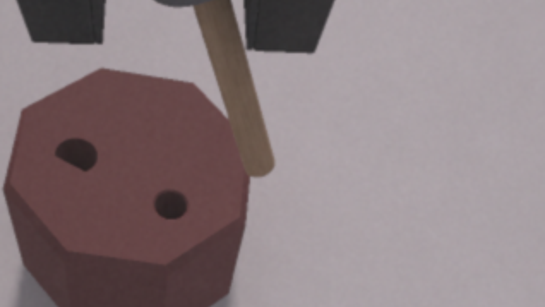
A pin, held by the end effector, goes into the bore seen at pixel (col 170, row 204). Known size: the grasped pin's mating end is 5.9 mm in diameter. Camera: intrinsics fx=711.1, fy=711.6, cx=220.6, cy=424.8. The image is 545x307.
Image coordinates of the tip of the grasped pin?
(261, 169)
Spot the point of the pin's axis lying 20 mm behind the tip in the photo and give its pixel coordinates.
(233, 75)
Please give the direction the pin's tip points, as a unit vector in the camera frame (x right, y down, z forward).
[0.28, 0.50, 0.82]
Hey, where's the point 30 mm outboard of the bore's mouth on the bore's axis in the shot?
(178, 99)
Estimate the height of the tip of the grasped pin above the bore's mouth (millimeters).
19.4
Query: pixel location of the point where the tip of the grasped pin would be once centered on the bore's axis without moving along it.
(175, 141)
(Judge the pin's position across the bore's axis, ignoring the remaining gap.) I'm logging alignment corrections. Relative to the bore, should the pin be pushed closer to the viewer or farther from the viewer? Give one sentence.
It should be pushed farther from the viewer.
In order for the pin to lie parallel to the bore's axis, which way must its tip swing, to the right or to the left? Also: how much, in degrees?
24 degrees left
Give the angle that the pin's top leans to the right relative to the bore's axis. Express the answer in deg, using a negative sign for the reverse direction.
-24
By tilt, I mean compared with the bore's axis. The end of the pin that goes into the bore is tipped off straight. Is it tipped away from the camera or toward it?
toward
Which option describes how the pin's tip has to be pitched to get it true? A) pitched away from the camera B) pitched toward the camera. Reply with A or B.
A
